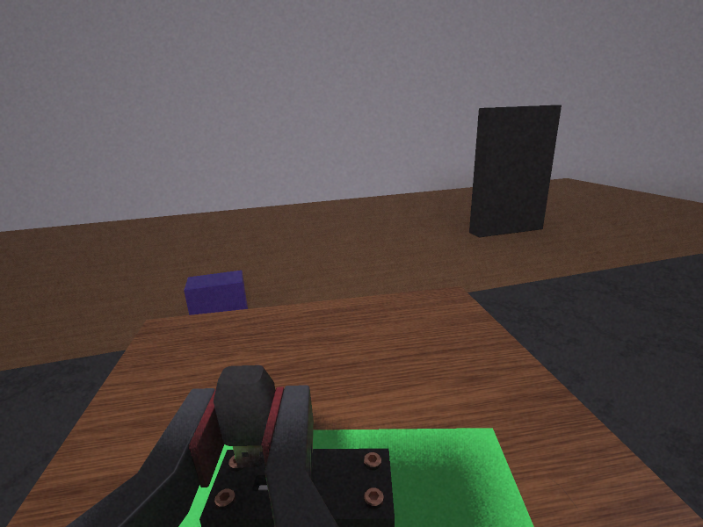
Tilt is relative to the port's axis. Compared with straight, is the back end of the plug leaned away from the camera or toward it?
Toward the camera

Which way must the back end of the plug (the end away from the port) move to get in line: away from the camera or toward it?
Away from the camera

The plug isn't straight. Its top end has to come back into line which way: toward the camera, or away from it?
away

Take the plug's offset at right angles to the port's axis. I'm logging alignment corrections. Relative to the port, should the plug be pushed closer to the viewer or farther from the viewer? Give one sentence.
It should be pushed closer to the viewer.

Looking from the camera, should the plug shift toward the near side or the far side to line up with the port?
Near side

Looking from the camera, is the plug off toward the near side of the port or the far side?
Far side

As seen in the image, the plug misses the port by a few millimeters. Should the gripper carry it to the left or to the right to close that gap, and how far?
To the right, 4 mm
